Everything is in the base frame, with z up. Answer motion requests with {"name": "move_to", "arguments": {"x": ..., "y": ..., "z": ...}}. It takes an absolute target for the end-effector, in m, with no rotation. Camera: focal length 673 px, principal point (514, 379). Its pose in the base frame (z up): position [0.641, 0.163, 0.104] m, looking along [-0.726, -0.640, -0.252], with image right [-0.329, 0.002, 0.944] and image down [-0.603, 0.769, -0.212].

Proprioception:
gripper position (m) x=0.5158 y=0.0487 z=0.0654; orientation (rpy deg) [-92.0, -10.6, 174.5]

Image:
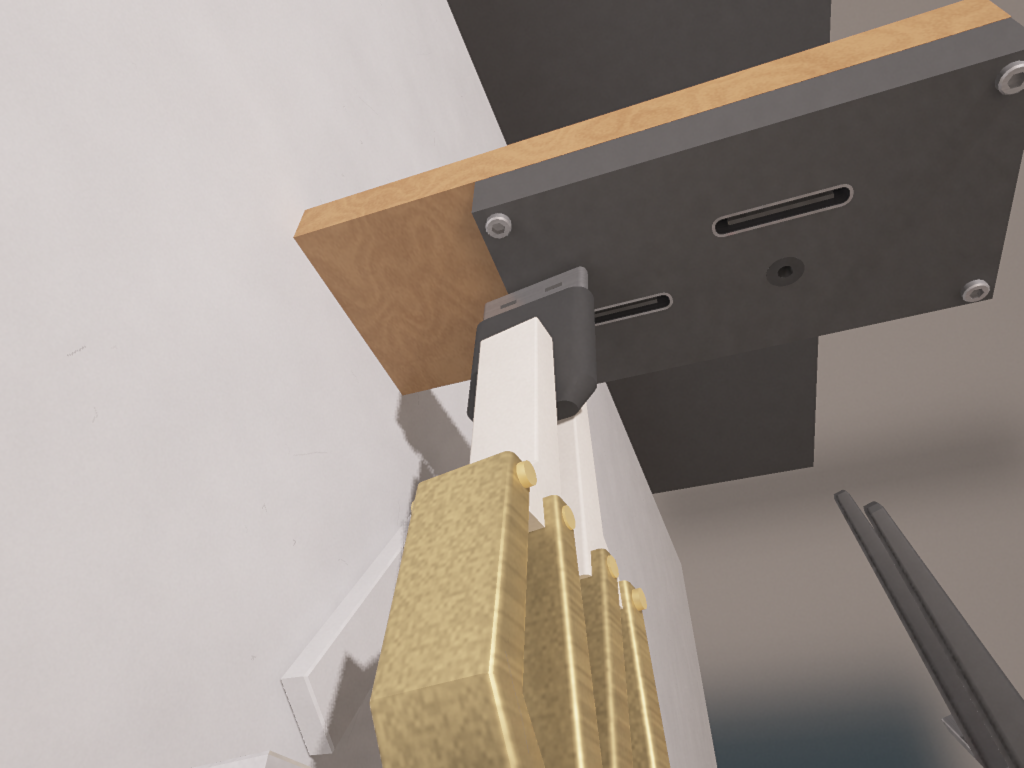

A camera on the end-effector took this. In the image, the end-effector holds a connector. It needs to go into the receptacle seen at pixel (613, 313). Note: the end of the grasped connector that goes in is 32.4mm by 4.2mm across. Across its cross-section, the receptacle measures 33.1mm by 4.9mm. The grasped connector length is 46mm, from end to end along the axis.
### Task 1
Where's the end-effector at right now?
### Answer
x=0.5158 y=0.0487 z=0.0654

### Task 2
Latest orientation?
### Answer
[-92.0, -10.6, 174.5]

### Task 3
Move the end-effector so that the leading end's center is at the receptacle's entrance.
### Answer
{"name": "move_to", "arguments": {"x": 0.4993, "y": 0.0488, "z": 0.0845}}
